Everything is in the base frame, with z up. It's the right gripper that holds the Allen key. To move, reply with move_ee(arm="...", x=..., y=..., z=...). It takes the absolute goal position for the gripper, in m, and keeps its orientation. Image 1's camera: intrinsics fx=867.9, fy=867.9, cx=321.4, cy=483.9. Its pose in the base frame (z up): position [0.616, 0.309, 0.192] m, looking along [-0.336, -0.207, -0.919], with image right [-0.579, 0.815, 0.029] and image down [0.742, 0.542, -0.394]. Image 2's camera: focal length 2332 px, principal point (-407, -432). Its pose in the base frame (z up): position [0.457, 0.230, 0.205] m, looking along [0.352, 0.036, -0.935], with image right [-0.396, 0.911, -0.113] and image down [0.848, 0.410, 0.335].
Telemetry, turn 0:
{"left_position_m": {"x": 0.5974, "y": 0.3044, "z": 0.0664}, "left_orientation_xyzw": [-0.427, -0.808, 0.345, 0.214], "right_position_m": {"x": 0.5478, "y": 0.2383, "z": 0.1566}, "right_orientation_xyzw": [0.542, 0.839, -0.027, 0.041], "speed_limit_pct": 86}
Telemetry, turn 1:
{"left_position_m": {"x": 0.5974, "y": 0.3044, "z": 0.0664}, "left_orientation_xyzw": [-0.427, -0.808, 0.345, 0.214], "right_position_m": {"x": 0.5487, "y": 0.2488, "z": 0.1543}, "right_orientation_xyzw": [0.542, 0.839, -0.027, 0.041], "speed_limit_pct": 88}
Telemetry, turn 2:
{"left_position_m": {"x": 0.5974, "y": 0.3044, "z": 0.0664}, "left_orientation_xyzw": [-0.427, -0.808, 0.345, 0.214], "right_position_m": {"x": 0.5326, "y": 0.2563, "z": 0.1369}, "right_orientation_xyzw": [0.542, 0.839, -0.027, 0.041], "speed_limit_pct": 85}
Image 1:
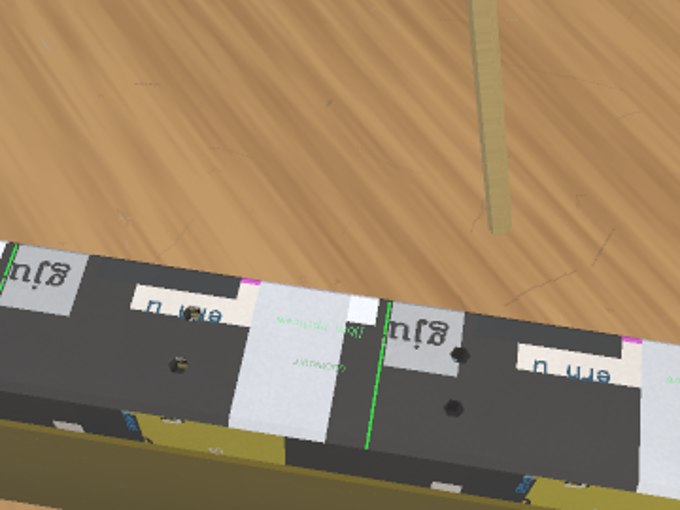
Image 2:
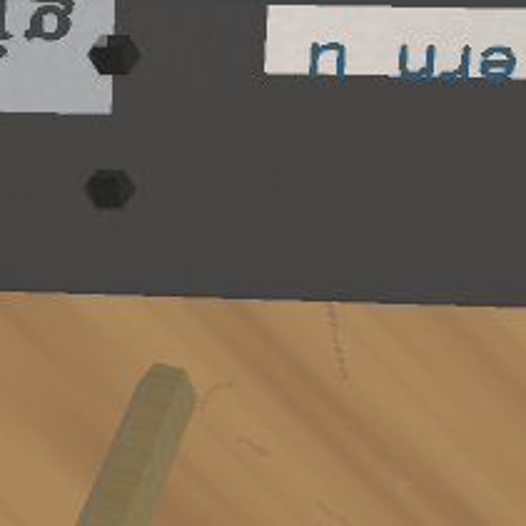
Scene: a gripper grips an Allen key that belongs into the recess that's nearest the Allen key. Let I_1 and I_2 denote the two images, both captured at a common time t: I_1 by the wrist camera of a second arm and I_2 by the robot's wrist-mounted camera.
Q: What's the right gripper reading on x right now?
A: 0.5326
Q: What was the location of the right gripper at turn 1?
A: {"x": 0.5487, "y": 0.2488, "z": 0.1543}
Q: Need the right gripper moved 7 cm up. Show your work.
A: Now at {"x": 0.5326, "y": 0.2563, "z": 0.1369}
Move by {"x": 0.0000, "y": 0.0000, "z": 0.0700}
x: 0.5326 + 0.0000 = 0.5326
y: 0.2563 + 0.0000 = 0.2563
z: 0.1369 + 0.0700 = 0.2069
=> move_ee(arm="right", x=0.5326, y=0.2563, z=0.2069)
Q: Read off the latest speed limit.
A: 85%
